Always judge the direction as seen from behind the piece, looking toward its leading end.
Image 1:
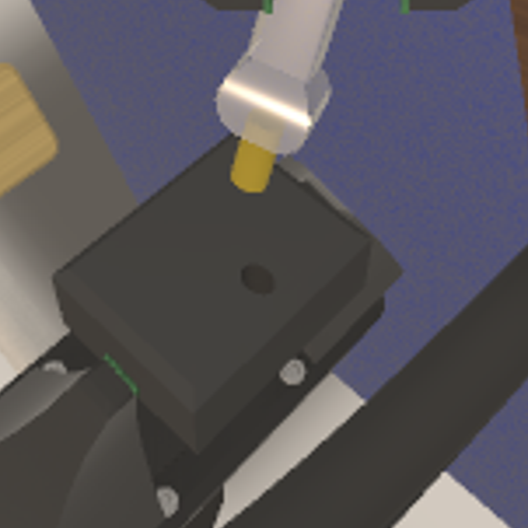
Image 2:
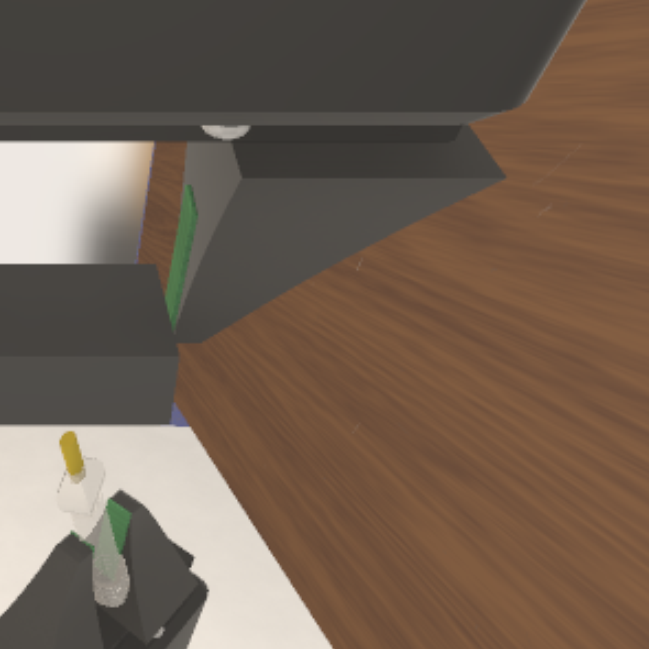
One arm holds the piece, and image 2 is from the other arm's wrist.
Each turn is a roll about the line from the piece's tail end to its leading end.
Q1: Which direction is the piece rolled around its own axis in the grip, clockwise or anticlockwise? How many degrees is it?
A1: Clockwise, 20°
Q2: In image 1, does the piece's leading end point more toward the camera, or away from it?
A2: Away
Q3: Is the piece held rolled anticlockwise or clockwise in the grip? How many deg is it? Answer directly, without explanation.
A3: Clockwise, 20°
